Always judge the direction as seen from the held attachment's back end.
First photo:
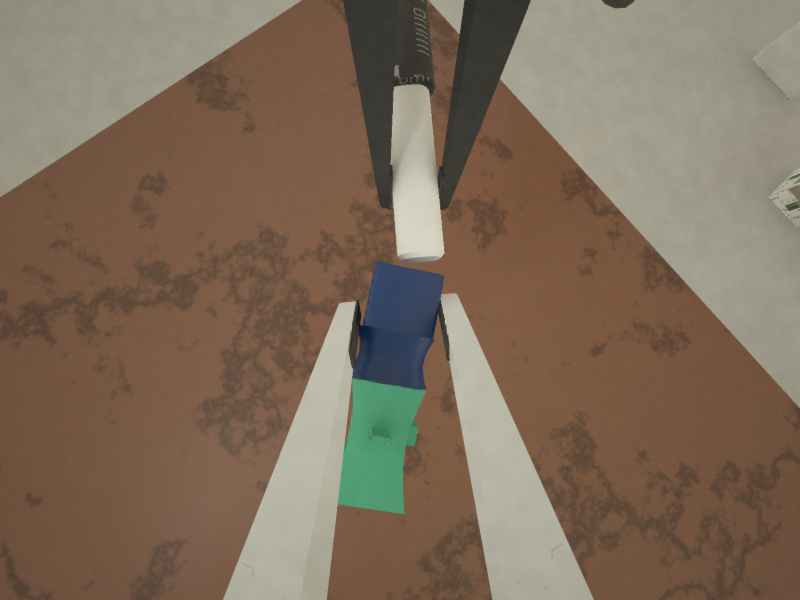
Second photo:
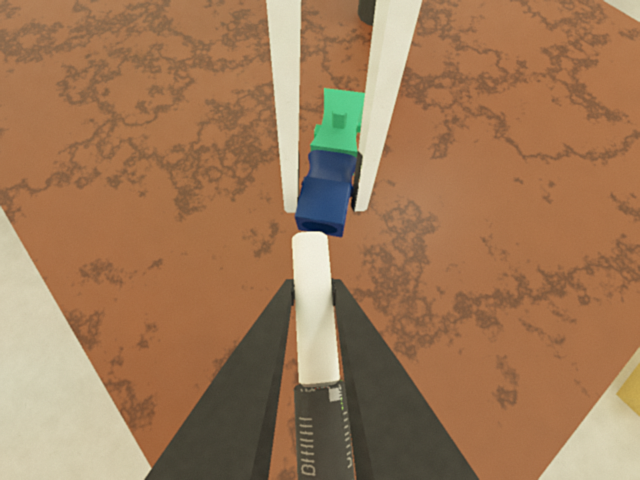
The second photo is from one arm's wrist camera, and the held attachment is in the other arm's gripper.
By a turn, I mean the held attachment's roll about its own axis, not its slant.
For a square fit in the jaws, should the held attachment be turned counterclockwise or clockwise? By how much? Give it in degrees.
counterclockwise, 9°

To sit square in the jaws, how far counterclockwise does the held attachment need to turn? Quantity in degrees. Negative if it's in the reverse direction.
9
